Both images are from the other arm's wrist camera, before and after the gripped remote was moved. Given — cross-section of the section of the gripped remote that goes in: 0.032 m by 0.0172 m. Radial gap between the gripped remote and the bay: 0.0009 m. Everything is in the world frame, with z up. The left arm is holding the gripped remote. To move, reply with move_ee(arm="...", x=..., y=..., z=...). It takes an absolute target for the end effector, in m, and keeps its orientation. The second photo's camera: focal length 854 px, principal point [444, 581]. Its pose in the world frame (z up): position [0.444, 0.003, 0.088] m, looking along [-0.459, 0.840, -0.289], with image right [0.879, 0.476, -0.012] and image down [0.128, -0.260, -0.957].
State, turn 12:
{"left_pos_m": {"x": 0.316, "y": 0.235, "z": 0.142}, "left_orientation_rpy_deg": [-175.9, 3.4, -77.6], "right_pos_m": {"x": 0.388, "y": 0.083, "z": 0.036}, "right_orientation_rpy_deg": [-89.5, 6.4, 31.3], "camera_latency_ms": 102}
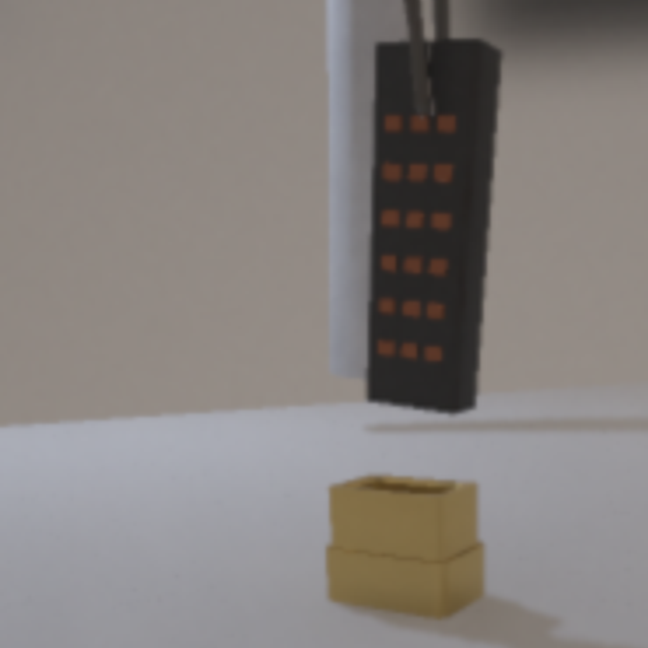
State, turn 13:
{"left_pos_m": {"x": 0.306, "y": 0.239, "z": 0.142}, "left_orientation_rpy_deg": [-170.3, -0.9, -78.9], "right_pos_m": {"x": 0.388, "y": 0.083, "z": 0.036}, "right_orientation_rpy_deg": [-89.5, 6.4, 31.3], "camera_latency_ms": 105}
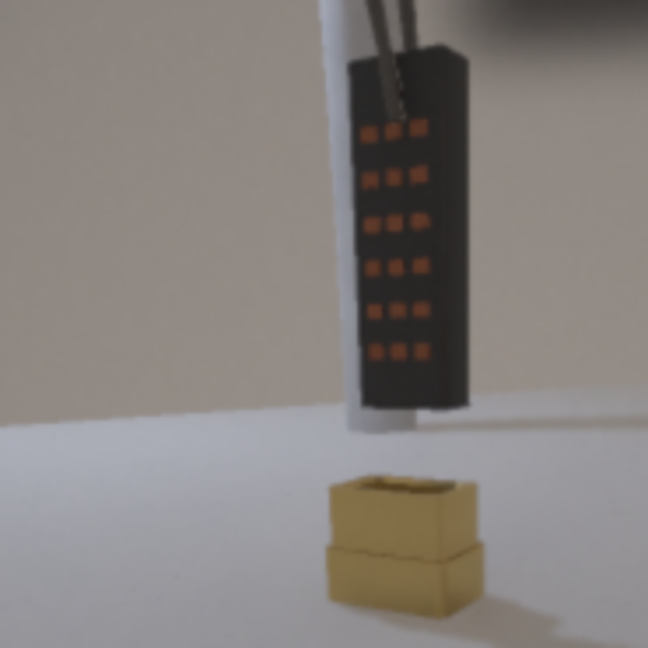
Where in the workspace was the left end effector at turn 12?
{"x": 0.316, "y": 0.235, "z": 0.142}

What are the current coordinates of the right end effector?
{"x": 0.388, "y": 0.083, "z": 0.036}

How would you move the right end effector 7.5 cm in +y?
move_ee(arm="right", x=0.388, y=0.158, z=0.036)
